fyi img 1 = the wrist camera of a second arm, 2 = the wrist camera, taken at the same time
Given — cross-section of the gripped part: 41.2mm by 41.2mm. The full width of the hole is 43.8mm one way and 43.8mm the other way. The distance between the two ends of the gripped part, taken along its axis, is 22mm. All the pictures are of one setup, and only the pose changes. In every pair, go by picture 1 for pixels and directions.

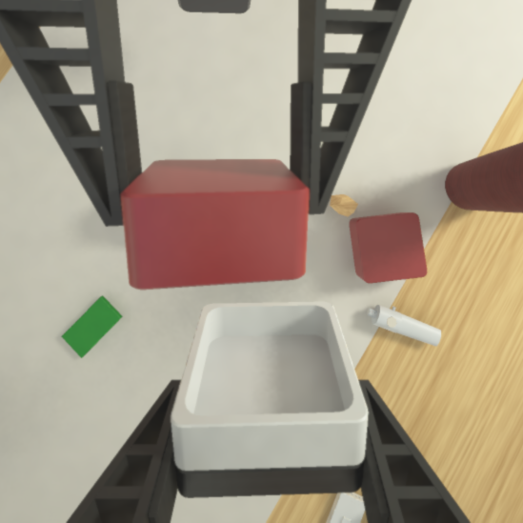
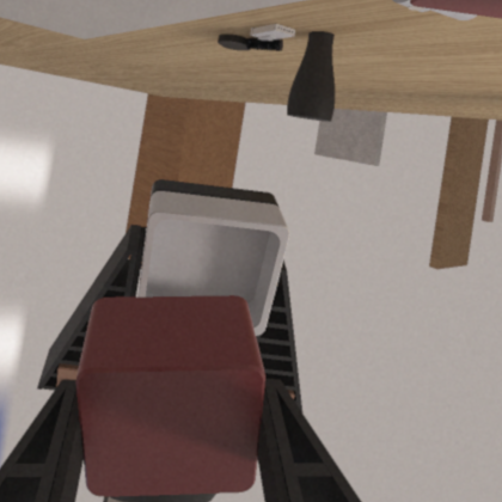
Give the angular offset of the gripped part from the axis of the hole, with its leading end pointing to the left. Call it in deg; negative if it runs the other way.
1
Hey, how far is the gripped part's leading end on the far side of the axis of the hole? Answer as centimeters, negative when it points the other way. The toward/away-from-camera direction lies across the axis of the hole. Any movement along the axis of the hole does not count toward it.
0.1
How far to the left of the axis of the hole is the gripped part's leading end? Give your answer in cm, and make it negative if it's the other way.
1.4

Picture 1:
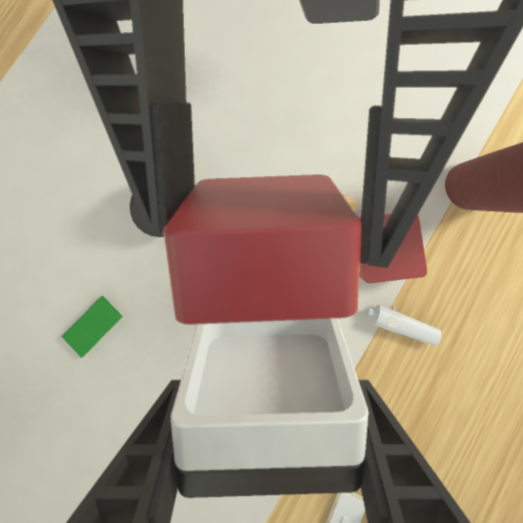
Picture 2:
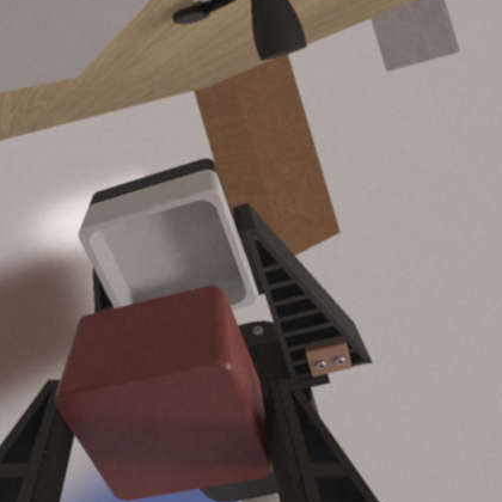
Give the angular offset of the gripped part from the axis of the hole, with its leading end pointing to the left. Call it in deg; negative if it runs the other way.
-2
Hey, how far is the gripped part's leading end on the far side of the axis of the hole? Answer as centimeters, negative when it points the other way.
-0.5
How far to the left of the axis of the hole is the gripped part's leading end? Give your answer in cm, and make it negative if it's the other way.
0.0
